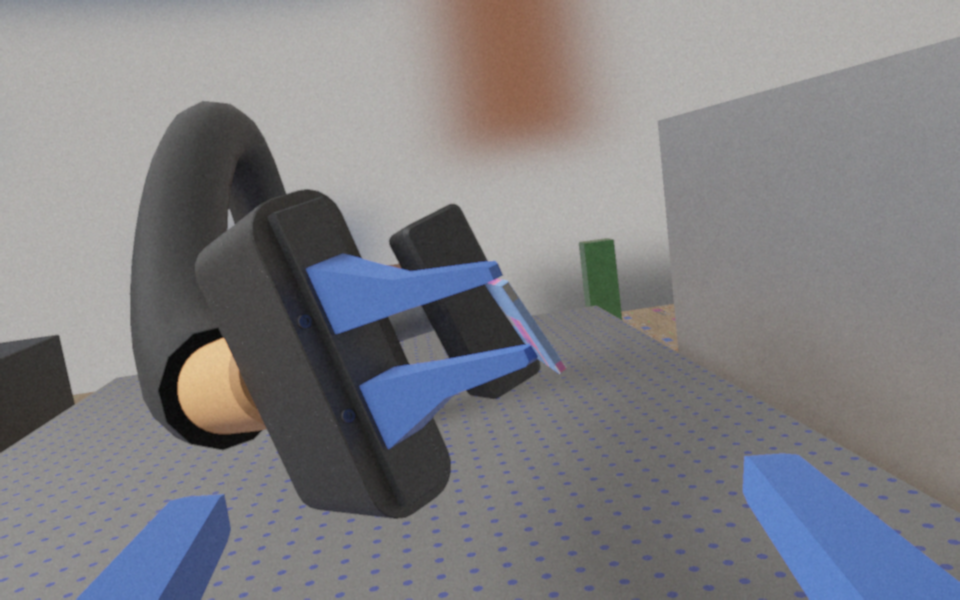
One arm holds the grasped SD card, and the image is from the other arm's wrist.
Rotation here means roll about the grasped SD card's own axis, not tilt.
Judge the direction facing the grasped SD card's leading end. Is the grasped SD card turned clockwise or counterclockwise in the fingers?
Counterclockwise

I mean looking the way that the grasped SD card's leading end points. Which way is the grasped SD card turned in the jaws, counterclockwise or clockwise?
Clockwise

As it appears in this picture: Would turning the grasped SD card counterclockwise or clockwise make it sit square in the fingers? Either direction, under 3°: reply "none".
Clockwise

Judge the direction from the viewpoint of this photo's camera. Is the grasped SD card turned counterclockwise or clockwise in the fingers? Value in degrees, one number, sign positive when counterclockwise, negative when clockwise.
11
